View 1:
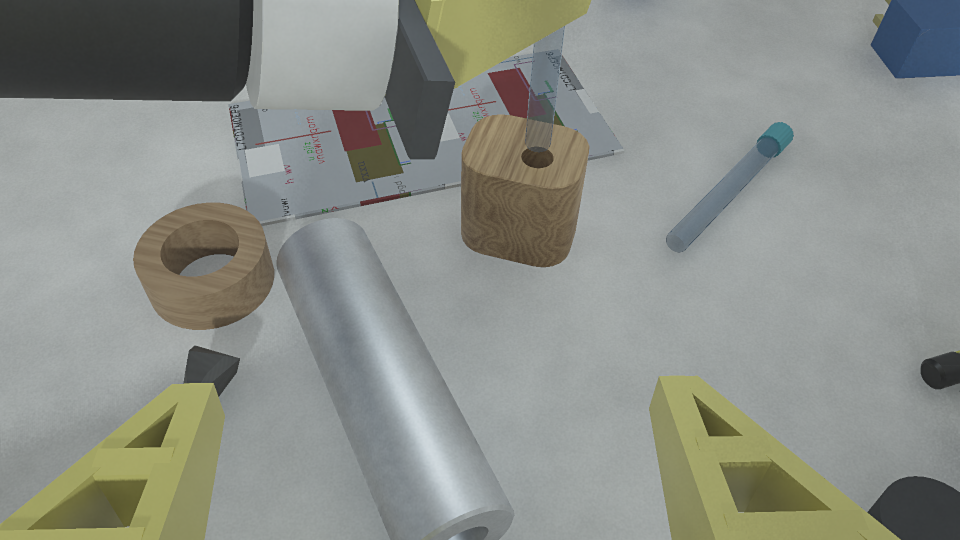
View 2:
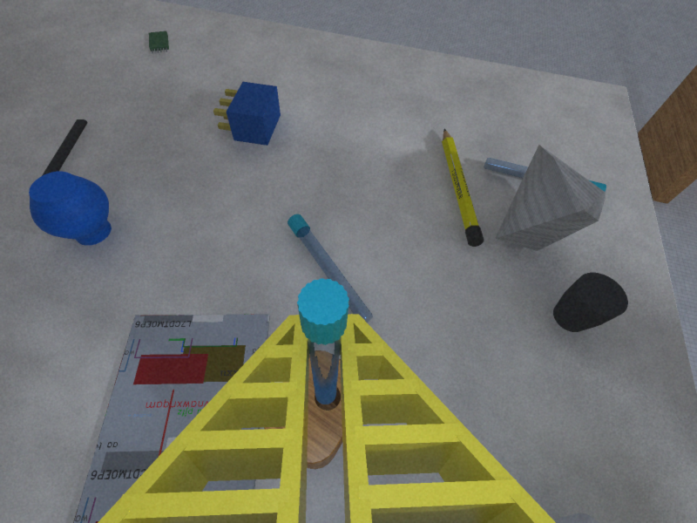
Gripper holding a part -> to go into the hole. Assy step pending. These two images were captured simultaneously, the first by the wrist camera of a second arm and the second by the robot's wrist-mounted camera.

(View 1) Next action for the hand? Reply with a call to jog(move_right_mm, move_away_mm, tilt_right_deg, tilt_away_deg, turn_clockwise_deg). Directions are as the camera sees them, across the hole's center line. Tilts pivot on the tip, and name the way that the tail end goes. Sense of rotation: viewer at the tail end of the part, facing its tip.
jog(0.3, -0.7, 0, 0, 0)
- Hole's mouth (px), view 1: (537,157)
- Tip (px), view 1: (537,144)
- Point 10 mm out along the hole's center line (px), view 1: (539,133)
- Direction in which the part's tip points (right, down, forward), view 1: [-0.02, 0.65, 0.76]
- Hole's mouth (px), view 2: (327,396)
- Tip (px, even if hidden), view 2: (325,393)
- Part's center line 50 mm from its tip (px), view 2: (324,351)
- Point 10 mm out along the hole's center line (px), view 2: (327,390)
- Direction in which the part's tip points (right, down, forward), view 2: [-0.04, 0.53, 0.85]
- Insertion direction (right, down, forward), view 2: [-0.04, 0.53, 0.85]
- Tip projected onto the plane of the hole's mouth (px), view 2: (325,396)
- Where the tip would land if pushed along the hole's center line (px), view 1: (536,155)
